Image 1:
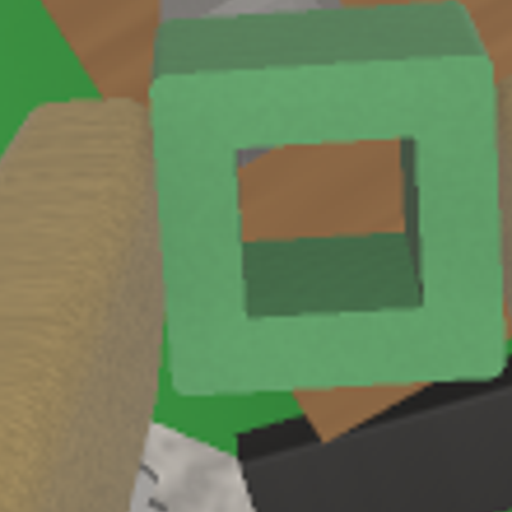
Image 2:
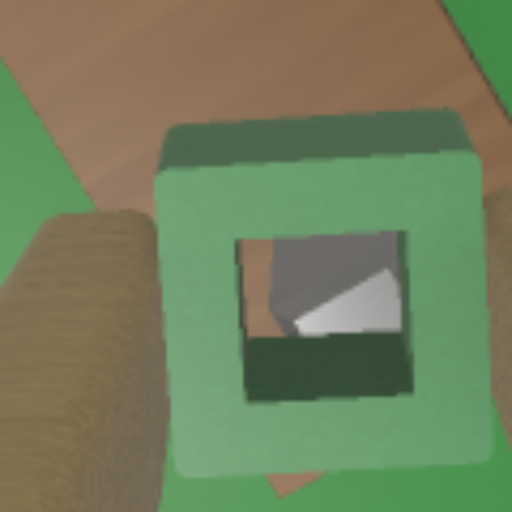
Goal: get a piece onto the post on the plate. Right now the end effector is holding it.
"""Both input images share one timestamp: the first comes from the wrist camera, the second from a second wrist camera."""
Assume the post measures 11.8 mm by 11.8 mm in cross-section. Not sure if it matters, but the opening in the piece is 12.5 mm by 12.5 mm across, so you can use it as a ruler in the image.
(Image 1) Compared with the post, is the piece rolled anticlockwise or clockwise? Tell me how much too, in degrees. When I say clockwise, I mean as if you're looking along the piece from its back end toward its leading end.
27° clockwise
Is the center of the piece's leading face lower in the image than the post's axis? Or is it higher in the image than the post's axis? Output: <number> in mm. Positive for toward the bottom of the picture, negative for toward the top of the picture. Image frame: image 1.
7
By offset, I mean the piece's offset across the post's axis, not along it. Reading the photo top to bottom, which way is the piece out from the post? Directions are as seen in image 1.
Toward the bottom
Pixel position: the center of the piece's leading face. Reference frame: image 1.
(318, 159)
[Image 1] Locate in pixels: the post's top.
(266, 71)
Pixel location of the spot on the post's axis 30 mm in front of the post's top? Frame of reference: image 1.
(285, 178)
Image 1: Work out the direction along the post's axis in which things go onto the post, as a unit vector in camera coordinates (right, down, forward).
[0.02, -0.24, 0.97]
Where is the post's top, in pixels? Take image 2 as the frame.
(368, 339)
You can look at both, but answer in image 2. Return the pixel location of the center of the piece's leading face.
(319, 259)
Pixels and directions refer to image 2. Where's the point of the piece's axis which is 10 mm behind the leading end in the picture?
(322, 291)
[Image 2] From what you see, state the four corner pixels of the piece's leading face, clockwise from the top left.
(162, 124), (460, 105), (473, 391), (183, 407)
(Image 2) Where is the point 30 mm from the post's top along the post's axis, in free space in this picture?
(378, 467)
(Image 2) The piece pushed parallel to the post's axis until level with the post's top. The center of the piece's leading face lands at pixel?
(319, 257)
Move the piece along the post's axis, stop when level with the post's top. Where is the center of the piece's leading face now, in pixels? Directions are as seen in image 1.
(318, 157)
